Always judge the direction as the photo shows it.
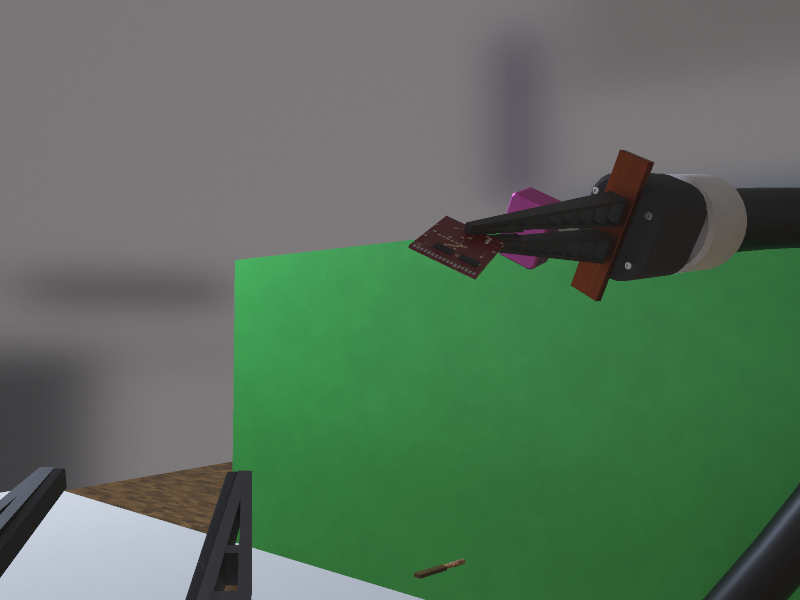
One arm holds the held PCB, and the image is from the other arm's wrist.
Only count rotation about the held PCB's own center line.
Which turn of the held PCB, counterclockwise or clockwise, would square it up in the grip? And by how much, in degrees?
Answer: counterclockwise, 6°
